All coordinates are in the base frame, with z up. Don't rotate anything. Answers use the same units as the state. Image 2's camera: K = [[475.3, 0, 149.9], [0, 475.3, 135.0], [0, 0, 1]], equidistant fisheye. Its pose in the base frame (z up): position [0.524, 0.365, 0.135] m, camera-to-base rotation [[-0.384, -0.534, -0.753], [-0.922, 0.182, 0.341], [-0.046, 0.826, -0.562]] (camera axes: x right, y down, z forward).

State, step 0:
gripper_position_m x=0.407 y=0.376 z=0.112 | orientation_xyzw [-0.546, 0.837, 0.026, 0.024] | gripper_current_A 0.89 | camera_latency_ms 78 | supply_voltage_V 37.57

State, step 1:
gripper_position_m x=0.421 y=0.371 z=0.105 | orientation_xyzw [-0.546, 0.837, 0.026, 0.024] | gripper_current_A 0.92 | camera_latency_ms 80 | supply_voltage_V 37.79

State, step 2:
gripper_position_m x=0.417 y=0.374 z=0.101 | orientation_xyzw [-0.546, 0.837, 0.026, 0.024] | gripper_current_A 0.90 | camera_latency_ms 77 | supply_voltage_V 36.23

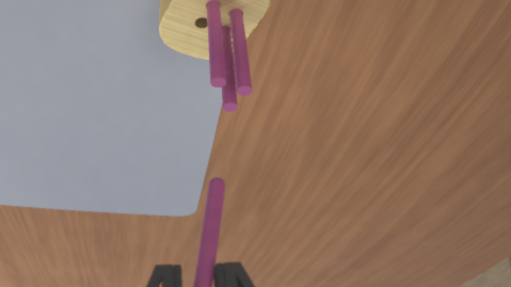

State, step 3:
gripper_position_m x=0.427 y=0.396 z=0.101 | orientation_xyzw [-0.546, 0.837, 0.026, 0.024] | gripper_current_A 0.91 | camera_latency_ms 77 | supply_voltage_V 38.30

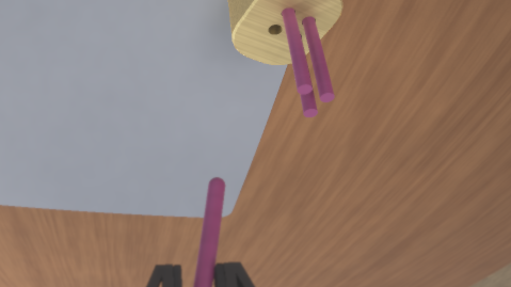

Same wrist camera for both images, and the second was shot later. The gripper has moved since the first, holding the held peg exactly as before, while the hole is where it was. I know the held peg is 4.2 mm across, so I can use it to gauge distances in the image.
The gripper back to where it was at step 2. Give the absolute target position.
x=0.417 y=0.374 z=0.101
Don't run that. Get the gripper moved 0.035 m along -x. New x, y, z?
x=0.392 y=0.396 z=0.101
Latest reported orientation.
[-0.546, 0.837, 0.026, 0.024]
